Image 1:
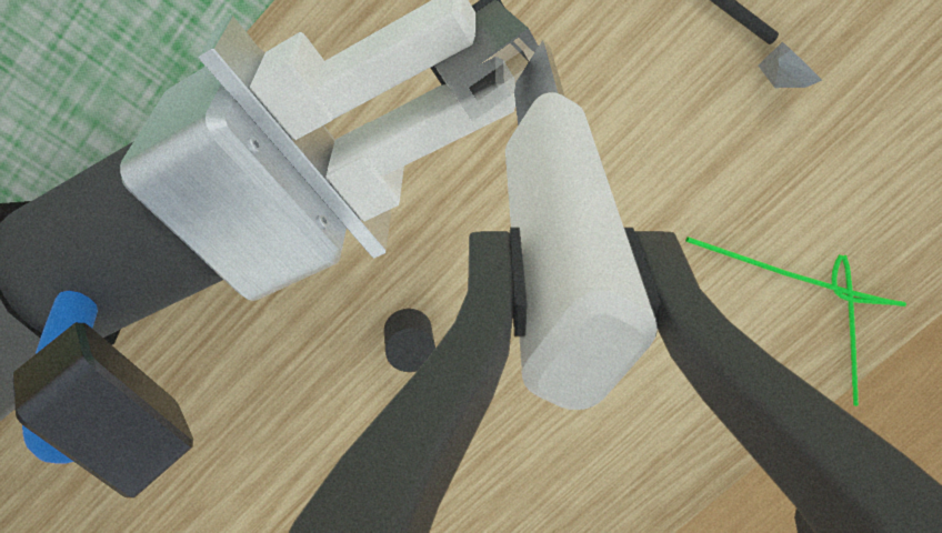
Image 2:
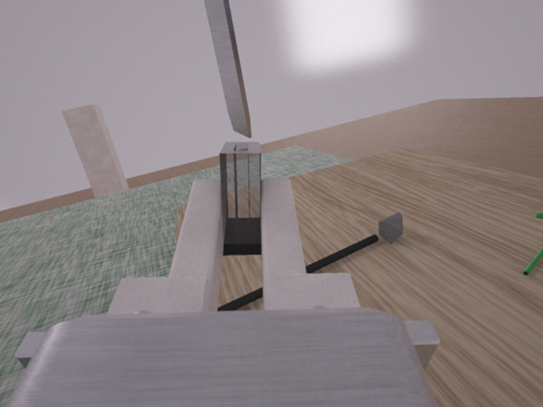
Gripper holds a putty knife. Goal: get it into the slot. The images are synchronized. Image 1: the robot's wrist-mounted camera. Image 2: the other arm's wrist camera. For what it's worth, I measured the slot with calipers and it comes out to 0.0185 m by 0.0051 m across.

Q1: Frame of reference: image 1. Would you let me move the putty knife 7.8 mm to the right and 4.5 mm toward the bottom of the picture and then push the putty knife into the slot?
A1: Not yet. That move goes the wrong way. Tilt the putty knife's back end 15° to the right, pivoting on its tip. Roll it 28° clockwise, as seen from its back end. Shift the putty knife 7.8 mm to the left and 4.5 mm toward the bottom of the picture. Then guide it straight in.

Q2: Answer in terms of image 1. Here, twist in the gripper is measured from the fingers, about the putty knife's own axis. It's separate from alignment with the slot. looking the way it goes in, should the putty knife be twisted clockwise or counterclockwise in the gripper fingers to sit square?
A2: counterclockwise

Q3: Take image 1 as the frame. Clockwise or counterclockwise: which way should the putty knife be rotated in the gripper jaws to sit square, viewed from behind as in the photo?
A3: Counterclockwise

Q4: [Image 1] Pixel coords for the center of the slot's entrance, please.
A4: (499, 76)

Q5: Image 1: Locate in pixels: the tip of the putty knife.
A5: (530, 62)

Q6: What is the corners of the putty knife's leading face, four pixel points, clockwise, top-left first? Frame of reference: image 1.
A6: (542, 39), (545, 41), (518, 84), (515, 82)

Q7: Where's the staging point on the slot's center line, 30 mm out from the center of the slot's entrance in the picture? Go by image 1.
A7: (532, 113)

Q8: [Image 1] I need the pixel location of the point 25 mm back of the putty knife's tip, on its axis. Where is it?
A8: (536, 90)

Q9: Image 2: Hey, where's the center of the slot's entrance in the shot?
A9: (241, 146)

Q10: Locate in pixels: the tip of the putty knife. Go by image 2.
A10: (242, 134)

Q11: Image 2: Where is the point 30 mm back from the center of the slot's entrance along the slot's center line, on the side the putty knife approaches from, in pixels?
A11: (239, 60)

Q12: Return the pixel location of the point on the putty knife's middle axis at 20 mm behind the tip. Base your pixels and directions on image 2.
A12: (232, 82)

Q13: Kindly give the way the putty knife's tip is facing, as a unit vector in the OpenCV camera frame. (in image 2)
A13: [0.15, 0.85, 0.51]

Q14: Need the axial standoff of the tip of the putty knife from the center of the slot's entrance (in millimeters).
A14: 3.7

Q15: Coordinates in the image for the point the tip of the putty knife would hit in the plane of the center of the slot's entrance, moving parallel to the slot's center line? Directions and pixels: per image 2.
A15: (242, 143)

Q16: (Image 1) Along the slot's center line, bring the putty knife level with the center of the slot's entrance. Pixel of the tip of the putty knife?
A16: (526, 58)

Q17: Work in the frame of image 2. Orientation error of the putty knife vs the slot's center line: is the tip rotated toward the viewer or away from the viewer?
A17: Away

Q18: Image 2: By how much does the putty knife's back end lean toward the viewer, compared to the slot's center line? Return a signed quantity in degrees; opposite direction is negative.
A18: 12
